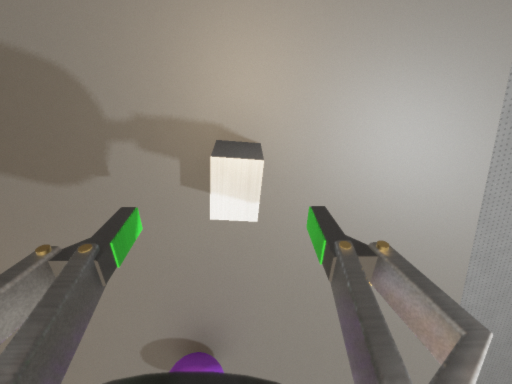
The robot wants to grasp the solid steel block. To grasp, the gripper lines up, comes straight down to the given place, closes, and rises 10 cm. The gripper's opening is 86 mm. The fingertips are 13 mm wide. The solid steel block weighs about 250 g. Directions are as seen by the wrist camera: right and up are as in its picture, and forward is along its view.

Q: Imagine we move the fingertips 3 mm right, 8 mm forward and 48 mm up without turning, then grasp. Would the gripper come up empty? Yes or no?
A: Yes

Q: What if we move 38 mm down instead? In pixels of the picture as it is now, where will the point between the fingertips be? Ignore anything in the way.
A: [225, 291]
